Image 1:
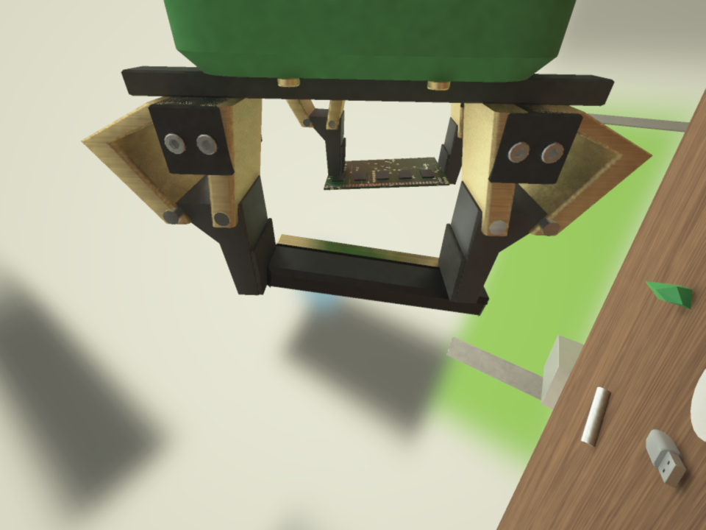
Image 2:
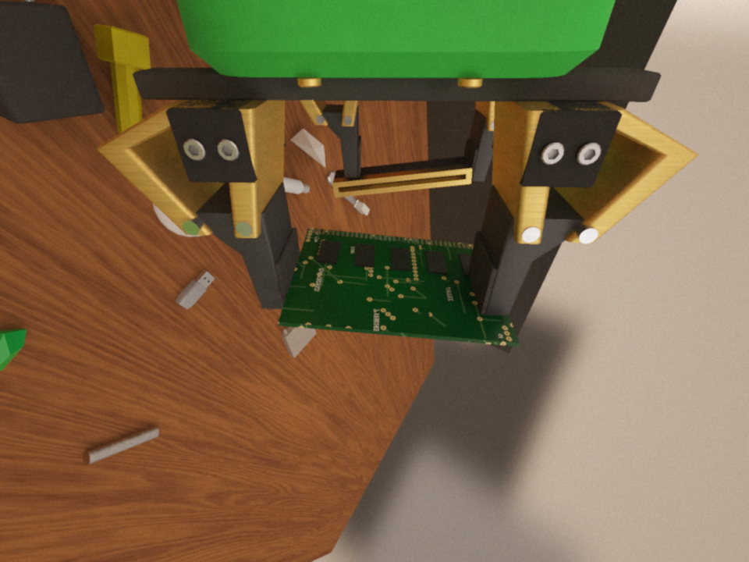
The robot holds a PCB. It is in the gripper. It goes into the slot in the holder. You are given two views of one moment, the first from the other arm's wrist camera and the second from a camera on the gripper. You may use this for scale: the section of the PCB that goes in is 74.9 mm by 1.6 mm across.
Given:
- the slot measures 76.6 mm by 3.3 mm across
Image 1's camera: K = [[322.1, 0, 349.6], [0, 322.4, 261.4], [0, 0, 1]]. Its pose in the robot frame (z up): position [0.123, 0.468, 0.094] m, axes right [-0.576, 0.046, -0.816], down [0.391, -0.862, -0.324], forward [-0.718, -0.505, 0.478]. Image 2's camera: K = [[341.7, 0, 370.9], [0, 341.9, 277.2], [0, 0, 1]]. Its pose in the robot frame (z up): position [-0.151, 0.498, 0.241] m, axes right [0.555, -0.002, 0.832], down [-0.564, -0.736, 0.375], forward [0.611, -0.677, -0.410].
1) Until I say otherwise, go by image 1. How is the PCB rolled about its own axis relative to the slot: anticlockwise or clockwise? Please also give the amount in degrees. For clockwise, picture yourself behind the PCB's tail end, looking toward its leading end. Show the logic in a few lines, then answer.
Across its leading end, its midline runs from (326, 189) to (447, 184)
Matched to the slot, that would run from (326, 176) to (444, 196)
So it's rolled about 12° clockwise
Answer: clockwise, 12 degrees
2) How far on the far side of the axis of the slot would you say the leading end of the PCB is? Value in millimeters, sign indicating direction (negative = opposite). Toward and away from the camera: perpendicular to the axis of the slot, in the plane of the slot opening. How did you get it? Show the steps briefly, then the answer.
Image 1: leading end at (385, 186), slot at (376, 257)
Image 2: leading end at (395, 237), slot at (401, 183)
Let g be the gap along the axis, d the offset away from image 1's camera, and s the offset to the right in image 1
s ≈ 7.7 mm
In image 1 it looks 41.9 mm out along the axis: 0.58 g - 0.81 d + 0.04 s = 41.9
In image 2 it looks 21.8 mm out along the axis: 0.37 g + 0.86 d - 0.35 s = 21.8
Solving: g = 69.6 mm, d = -1.5 mm
Answer: -1.5
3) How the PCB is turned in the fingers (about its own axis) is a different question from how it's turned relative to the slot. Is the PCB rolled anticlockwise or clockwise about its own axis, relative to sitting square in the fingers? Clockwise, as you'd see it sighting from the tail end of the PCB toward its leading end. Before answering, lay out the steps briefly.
Across its leading end, its midline runs from (326, 189) to (447, 184)
Square in the fingers, that would run from (325, 183) to (446, 190)
So it's rolled about 6° clockwise
Answer: clockwise
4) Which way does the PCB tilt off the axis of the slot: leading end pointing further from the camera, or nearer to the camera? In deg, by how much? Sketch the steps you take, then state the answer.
Leading end at (385, 186)
50 mm back along its center line: (383, 162)
If it were straight, that would be at (382, 159)
The difference has a component of 3.2 px further from the camera
At about 1.37 px/mm, that's 3.2 / 1.37 = 2.3 mm
Its tail end leans asin(2.3 / 50) = 3° that way, so its leading end points nearer to the camera
Answer: nearer, 3 degrees
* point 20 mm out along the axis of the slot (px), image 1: (375, 233)
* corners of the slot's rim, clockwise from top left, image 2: (338, 187), (466, 173), (466, 179), (339, 192)
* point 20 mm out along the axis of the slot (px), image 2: (403, 197)
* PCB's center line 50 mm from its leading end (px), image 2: (399, 323)
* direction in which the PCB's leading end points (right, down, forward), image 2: [0.02, -0.63, 0.77]
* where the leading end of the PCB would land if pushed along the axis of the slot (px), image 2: (389, 178)
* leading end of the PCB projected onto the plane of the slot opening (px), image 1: (394, 252)
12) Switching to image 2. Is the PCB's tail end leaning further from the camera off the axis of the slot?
yes
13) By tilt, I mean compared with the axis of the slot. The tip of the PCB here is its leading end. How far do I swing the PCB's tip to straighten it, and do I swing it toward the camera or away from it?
2°, away from the camera
